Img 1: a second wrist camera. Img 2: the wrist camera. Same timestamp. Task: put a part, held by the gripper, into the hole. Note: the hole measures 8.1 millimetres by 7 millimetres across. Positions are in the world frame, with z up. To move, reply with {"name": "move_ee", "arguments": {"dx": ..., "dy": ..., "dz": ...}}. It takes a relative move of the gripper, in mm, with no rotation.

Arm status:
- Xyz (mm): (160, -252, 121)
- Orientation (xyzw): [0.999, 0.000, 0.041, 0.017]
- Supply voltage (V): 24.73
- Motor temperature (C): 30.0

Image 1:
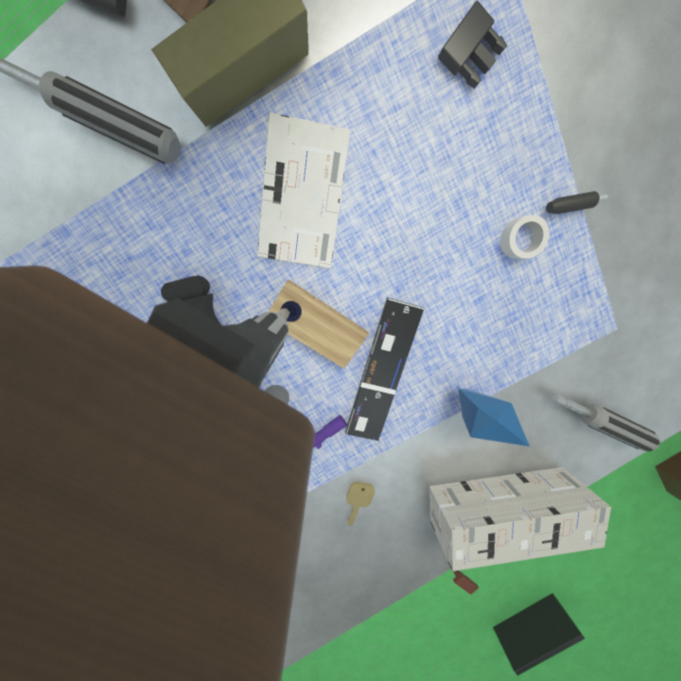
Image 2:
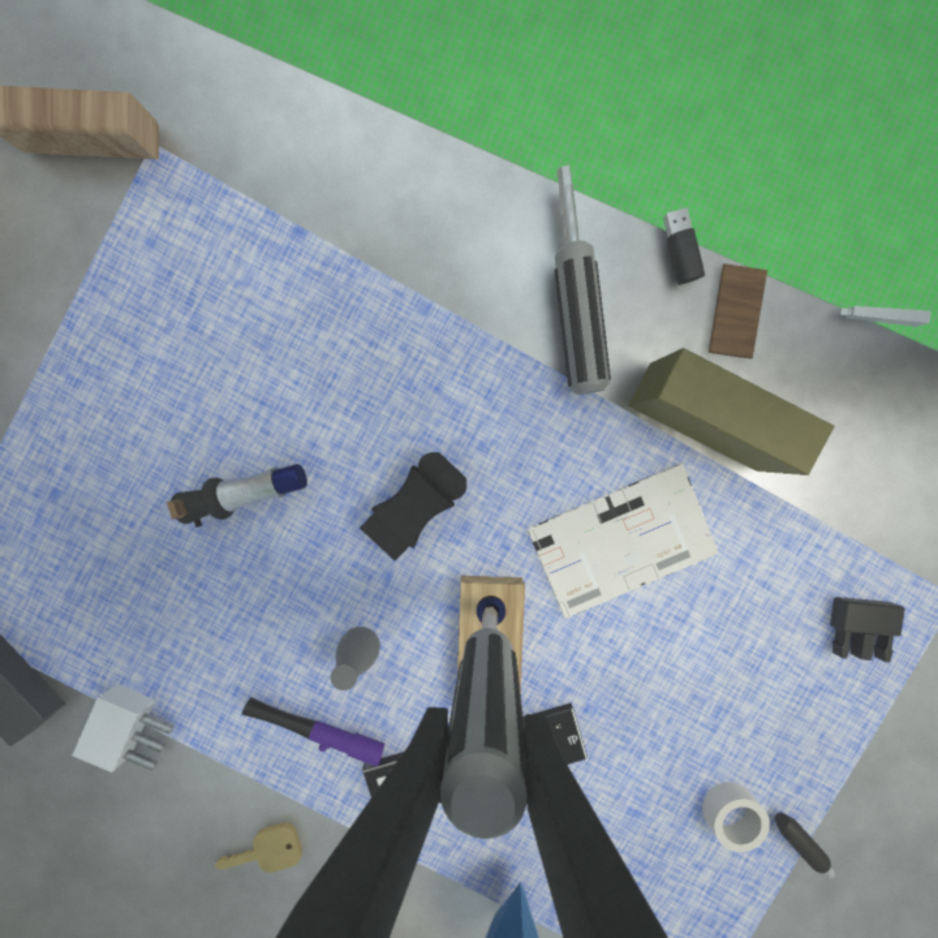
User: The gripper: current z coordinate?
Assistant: 121 mm

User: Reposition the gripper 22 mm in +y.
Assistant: {"name": "move_ee", "arguments": {"dx": 0, "dy": 22, "dz": 0}}

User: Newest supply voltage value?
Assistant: 24.73 V
